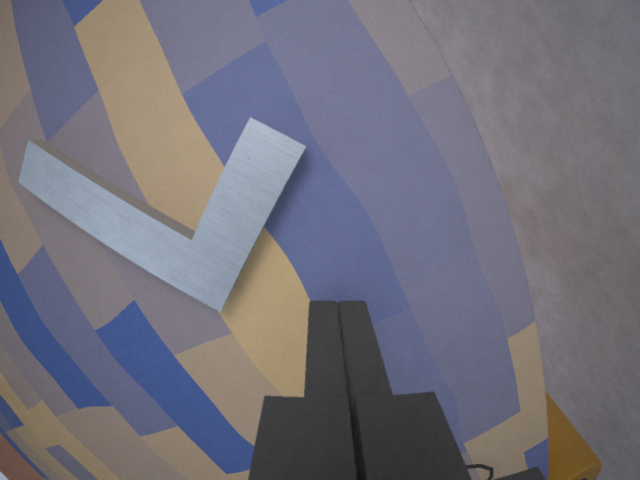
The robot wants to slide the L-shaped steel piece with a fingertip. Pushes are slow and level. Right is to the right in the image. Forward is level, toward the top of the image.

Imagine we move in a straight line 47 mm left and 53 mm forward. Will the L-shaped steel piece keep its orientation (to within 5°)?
No

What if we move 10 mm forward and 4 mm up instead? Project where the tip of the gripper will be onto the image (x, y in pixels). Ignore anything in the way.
(338, 299)

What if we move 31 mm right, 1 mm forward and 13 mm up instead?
(405, 323)

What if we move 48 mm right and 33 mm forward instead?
(438, 248)
